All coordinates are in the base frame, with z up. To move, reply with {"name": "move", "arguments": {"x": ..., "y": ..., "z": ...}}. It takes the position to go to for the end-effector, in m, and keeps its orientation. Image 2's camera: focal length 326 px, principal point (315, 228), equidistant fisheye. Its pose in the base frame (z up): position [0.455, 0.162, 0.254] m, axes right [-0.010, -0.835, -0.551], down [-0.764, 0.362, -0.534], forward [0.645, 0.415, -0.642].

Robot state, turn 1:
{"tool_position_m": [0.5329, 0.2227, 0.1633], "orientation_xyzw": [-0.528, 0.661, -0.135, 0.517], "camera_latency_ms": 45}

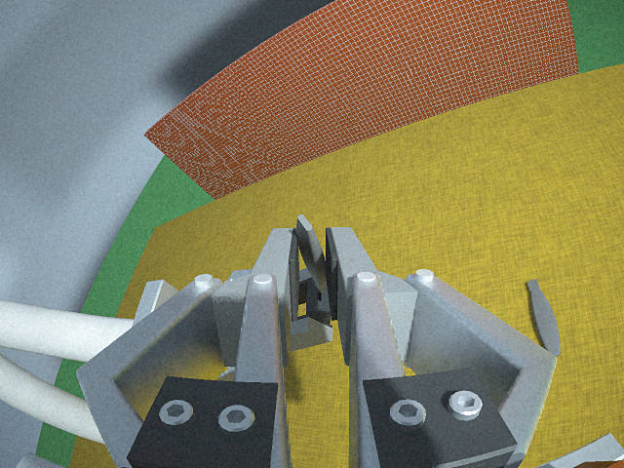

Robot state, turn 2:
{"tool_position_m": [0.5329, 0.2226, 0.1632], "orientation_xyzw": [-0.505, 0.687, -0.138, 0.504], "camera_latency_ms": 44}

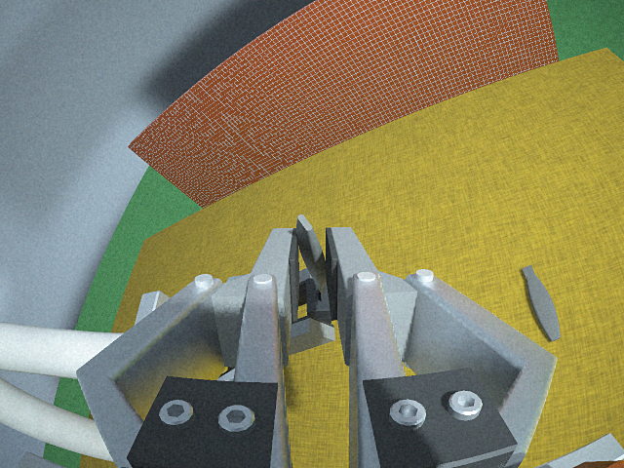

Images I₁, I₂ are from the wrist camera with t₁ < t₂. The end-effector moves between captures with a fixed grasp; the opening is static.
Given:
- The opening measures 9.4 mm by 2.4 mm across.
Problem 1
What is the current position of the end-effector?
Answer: [0.5329, 0.2226, 0.1632]
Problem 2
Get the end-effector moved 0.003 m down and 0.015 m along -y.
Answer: {"name": "move", "arguments": {"x": 0.5329, "y": 0.2076, "z": 0.1602}}
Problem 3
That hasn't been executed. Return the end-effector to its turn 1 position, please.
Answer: {"name": "move", "arguments": {"x": 0.5329, "y": 0.2227, "z": 0.1633}}
